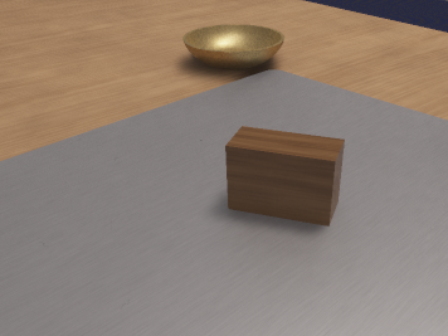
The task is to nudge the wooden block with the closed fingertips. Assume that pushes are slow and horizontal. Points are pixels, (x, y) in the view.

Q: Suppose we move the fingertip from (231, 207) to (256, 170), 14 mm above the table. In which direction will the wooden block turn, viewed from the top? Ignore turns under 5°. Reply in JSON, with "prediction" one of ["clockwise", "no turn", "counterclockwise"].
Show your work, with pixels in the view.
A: In the view, it goes mostly up.
The center of mass is at (284, 175). Projected to the push's height, it's at (284, 181).
The push's line passes left of the center of mass.
Pushing up, left of the center of mass, turns it clockwise.
Answer: {"prediction": "clockwise"}
